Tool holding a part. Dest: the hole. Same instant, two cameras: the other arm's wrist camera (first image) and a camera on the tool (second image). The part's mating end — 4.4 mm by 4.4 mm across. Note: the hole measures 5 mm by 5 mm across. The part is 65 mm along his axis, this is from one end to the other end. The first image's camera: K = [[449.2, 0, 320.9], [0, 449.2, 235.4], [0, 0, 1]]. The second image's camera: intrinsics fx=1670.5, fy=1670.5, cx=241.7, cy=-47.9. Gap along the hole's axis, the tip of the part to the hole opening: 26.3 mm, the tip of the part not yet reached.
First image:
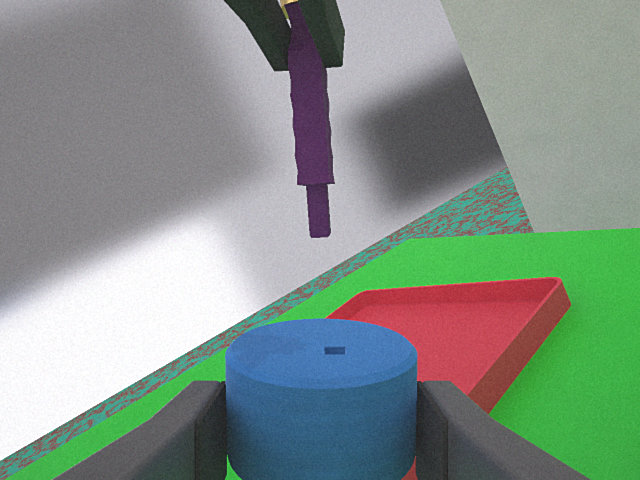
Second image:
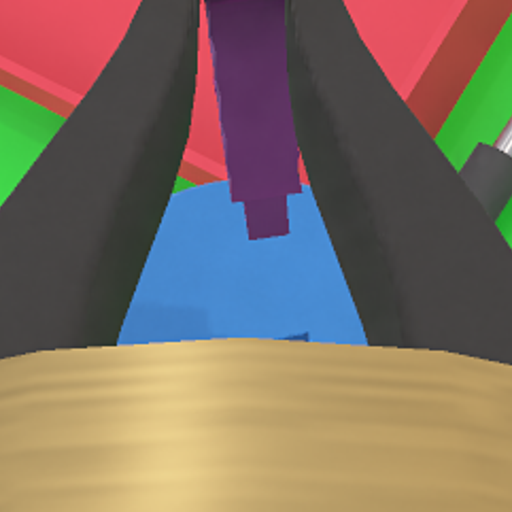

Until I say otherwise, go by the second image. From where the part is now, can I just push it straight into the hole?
Not yet. Tilt the part's tail end 4.1° right, pivoting on its tip. Roll it 7.2° counterclockwise, as seen from its tail end. Move the part 3.3 mm right and 0.8 mm away from the camera. Then guide it straight in.
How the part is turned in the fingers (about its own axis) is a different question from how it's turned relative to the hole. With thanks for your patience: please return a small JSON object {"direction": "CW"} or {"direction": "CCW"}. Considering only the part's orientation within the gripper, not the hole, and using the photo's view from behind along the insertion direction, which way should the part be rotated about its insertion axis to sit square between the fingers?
{"direction": "CW"}
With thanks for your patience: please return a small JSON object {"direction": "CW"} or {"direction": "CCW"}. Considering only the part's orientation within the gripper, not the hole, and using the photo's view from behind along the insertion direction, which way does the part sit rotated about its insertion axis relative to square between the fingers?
{"direction": "CCW"}
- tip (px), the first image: (320, 237)
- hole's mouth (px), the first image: (335, 350)
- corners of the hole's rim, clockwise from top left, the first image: (324, 346), (345, 346), (346, 354), (324, 354)
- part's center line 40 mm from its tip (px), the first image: (307, 55)
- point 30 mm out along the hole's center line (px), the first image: (335, 220)
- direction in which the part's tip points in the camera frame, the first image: [0.07, 0.99, 0.08]
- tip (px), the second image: (266, 223)
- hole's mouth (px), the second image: (293, 354)
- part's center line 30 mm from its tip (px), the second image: (247, 33)
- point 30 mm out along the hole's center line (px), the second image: (299, 197)
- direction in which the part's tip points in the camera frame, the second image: [0.07, 0.71, 0.70]
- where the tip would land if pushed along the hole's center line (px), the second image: (264, 359)
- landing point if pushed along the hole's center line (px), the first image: (320, 349)
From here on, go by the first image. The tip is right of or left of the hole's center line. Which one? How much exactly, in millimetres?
left, 3.4 mm
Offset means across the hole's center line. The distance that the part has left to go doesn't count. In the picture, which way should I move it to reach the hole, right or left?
right
